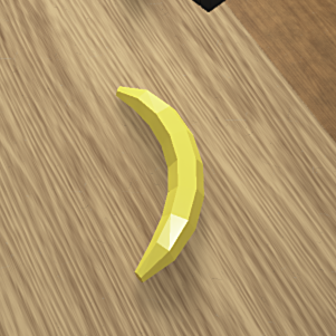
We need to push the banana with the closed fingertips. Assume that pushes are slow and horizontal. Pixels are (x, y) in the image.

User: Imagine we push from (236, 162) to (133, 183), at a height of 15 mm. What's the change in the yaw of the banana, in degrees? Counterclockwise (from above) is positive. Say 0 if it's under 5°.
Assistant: -36
